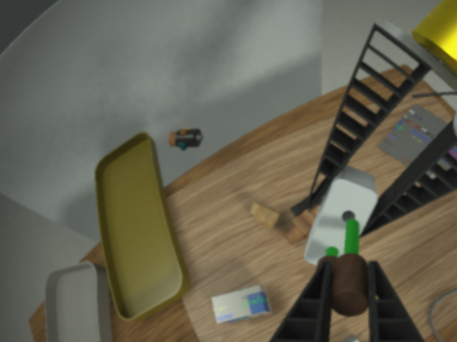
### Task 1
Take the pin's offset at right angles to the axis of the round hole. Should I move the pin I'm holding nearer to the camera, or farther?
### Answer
I should move it nearer.
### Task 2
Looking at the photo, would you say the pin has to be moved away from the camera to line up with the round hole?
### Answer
No
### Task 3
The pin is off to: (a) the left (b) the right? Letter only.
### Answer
b
